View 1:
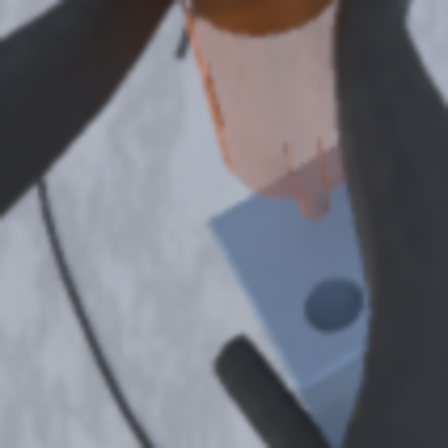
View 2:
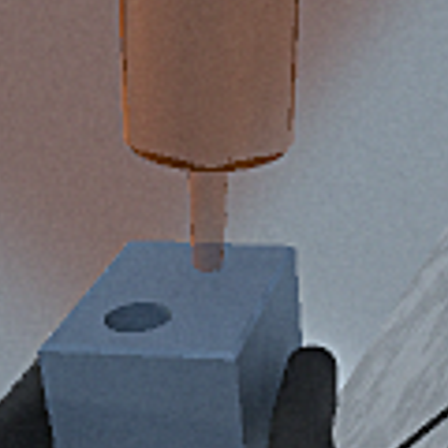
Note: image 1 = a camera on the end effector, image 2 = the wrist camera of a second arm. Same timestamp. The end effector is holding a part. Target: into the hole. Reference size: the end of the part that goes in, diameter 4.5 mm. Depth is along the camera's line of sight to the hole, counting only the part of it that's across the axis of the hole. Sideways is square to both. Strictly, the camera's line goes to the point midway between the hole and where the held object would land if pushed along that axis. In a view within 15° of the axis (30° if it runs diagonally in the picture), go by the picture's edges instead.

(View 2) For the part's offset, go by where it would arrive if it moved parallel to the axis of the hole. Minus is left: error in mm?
8 mm
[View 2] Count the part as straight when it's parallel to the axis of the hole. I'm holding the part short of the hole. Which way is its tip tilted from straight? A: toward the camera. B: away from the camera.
B
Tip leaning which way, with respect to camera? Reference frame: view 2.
Away from the camera.
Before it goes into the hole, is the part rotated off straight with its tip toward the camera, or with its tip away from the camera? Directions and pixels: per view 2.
It's rotated with its tip away from the camera.
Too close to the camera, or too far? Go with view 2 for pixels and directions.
Too far.
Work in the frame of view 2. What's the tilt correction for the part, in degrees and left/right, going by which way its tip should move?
5° right
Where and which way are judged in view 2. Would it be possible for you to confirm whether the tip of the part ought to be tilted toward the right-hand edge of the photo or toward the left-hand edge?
It ought to be tilted toward the right-hand edge.
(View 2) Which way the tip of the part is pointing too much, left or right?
It points too much to the left.
